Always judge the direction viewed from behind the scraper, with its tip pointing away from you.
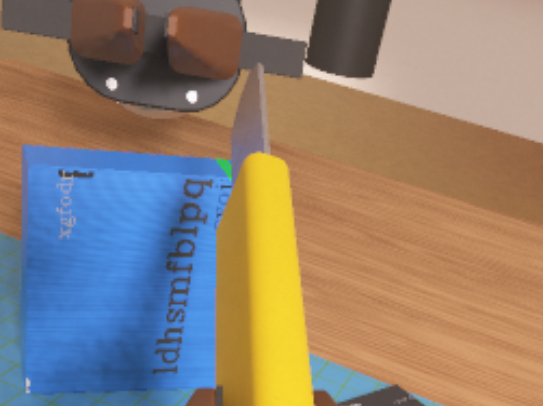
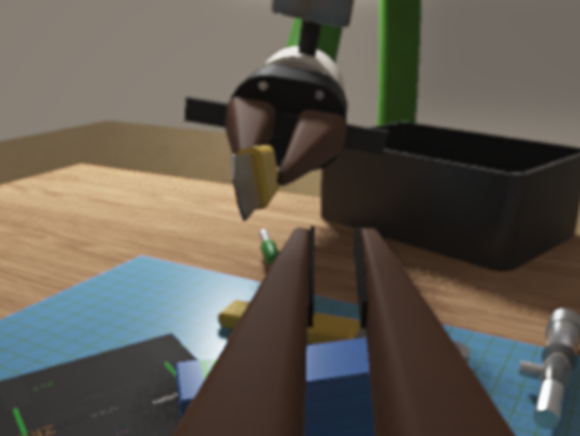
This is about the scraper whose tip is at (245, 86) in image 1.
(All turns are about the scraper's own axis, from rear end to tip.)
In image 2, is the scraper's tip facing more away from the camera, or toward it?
toward
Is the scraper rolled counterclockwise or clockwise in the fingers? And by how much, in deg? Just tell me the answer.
19 degrees clockwise
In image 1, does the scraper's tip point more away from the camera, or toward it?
away
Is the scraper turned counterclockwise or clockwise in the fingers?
clockwise
